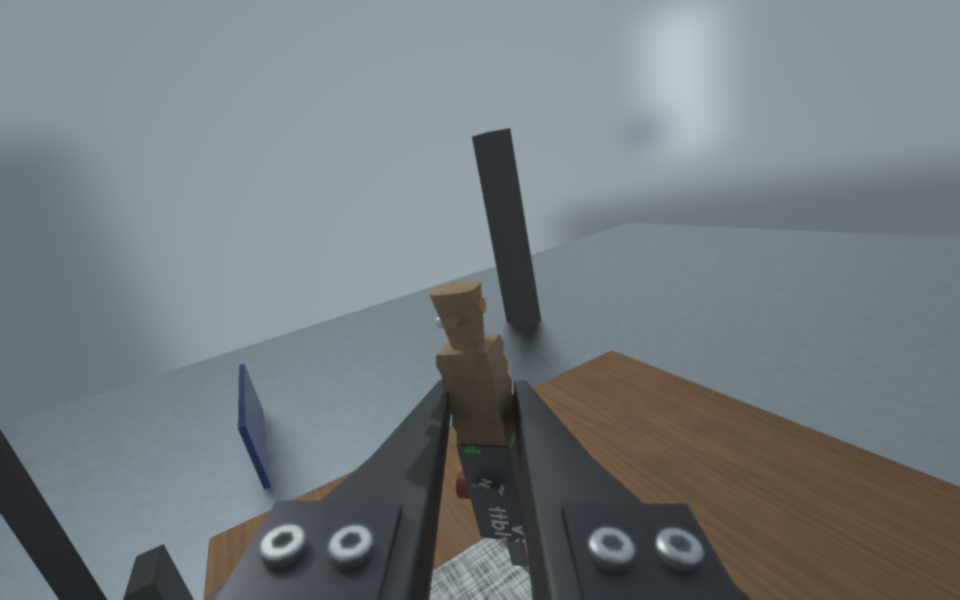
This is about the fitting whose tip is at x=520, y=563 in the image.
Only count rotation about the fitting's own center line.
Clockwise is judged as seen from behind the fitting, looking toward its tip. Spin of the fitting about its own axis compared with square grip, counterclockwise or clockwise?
clockwise
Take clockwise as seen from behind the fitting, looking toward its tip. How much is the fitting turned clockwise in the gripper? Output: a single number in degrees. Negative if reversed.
19
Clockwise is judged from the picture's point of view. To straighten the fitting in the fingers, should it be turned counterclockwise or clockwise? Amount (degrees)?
19° counterclockwise
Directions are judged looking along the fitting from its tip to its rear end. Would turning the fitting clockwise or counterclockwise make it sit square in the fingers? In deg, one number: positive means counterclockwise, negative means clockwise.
-19
